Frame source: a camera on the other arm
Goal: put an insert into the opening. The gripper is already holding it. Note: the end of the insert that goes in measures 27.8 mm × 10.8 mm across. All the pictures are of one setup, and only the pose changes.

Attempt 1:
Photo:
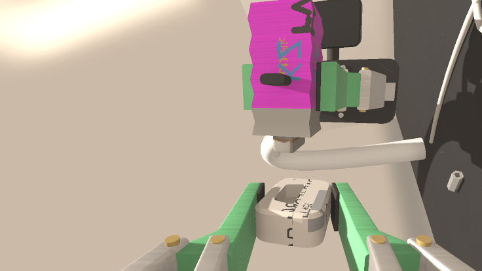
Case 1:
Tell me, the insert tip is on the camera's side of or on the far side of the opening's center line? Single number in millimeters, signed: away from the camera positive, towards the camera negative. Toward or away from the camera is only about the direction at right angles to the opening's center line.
0
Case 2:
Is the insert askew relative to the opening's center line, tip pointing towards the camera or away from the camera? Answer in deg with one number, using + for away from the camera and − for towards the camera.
0

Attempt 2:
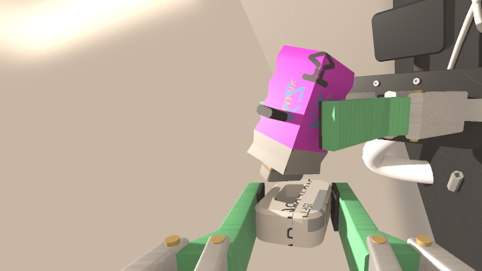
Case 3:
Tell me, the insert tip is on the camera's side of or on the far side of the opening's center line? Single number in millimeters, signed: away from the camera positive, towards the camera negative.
2
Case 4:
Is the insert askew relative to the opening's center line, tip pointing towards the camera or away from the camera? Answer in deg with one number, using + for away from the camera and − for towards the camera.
0

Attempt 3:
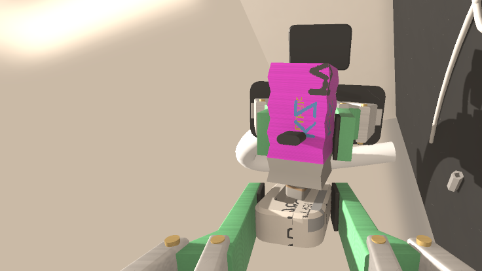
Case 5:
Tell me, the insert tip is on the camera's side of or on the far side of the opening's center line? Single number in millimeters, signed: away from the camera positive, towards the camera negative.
2
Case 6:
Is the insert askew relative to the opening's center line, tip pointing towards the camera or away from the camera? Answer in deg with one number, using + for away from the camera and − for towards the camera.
2

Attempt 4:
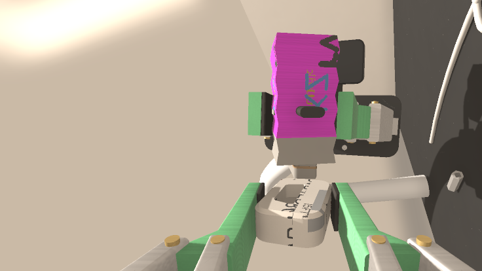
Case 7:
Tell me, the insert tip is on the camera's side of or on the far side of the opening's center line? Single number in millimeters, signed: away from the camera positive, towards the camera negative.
-1
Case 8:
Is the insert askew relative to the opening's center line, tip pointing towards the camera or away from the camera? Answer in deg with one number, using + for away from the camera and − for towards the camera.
0

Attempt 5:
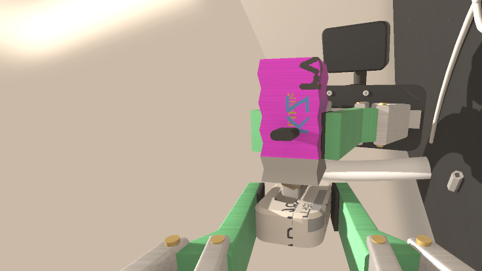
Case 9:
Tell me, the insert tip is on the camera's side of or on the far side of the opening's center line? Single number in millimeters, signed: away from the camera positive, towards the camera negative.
-1
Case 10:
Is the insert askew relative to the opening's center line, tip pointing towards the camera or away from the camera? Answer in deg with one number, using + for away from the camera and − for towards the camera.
0

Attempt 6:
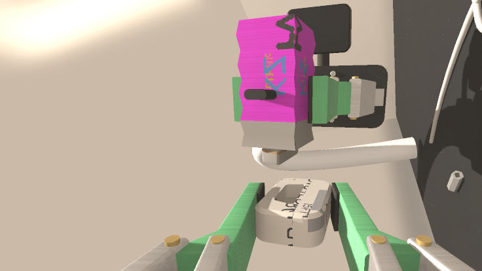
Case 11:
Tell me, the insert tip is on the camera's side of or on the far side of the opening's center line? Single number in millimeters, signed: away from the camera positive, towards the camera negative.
1
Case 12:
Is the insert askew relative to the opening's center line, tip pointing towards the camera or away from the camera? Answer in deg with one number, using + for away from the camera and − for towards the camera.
0

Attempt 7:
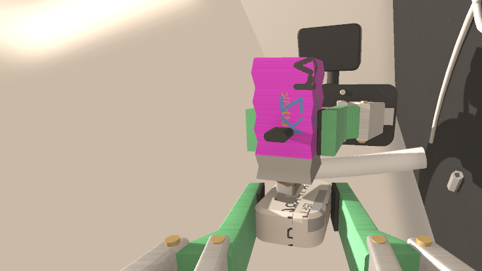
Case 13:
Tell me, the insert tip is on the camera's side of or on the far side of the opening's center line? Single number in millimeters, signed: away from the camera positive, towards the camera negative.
3
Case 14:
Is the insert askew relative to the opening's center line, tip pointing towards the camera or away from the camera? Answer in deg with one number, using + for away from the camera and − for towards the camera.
4
